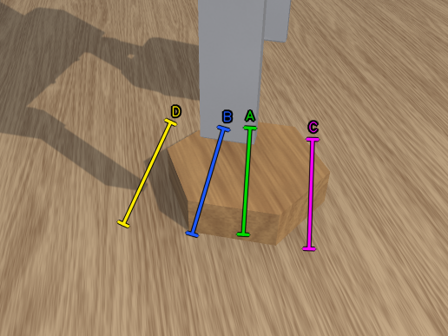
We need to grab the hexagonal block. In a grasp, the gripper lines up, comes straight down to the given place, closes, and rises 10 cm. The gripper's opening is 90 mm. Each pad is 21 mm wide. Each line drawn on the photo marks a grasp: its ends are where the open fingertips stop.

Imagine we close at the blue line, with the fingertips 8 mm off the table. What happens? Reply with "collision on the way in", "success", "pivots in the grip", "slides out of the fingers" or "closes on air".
success
